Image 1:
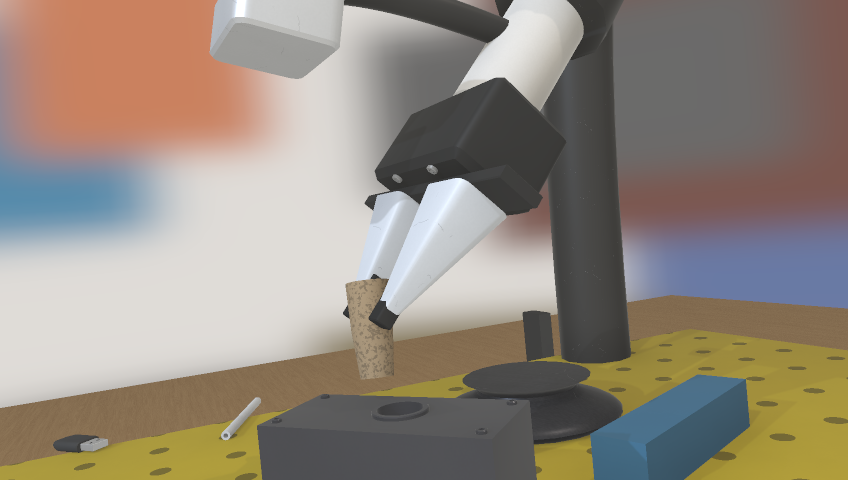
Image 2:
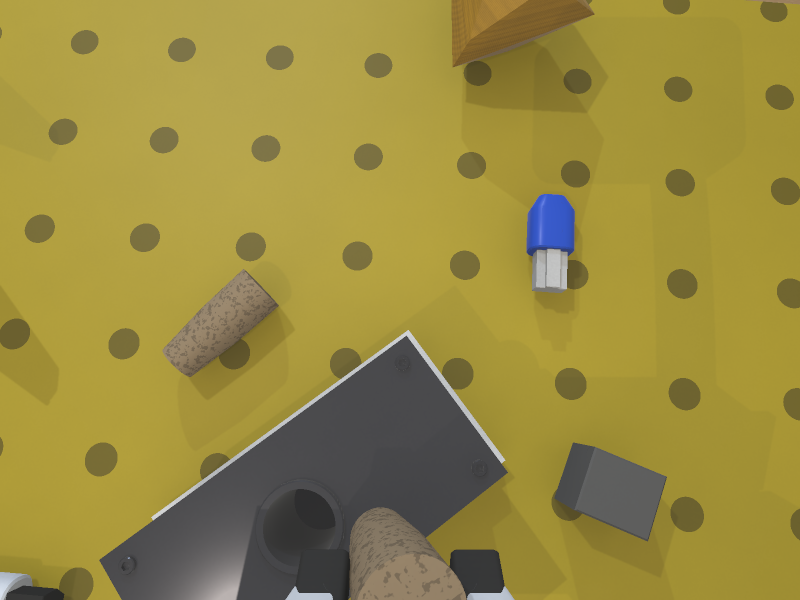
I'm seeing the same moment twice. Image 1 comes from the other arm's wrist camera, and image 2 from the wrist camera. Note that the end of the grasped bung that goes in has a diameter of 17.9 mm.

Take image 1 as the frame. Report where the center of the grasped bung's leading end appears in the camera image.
(377, 377)
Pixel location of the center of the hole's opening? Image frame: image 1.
(400, 408)
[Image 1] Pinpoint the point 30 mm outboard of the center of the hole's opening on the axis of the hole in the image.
(392, 333)
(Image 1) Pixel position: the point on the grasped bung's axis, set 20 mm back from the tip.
(372, 330)
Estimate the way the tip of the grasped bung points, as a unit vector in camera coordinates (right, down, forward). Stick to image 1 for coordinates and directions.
[0.12, 0.98, -0.16]
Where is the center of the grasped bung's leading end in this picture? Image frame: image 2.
(379, 538)
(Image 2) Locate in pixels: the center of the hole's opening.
(299, 527)
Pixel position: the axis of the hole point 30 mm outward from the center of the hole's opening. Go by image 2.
(271, 561)
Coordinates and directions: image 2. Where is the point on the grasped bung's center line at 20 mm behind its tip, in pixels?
(392, 568)
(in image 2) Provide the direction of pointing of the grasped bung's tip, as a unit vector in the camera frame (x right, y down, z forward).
[-0.17, 0.14, 0.98]
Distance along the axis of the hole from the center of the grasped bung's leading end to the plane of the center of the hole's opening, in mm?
9 mm
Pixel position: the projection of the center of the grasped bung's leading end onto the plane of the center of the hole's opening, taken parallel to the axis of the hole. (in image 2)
(380, 529)
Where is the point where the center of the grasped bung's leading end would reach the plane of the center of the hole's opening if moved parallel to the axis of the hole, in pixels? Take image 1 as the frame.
(379, 398)
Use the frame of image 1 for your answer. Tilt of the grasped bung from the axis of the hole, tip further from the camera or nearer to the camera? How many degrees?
10.3° nearer
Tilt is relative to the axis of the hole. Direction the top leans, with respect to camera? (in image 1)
Away from the camera.
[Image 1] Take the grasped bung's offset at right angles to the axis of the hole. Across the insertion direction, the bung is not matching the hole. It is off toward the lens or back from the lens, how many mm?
Back from the lens, 19 mm.
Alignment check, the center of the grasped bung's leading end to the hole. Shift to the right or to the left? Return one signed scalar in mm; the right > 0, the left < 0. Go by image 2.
-21
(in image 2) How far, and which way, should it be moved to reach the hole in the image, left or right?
21 mm left
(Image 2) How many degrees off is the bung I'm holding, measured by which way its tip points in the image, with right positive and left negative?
-9.7°
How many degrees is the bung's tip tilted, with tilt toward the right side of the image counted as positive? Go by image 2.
-9.7°
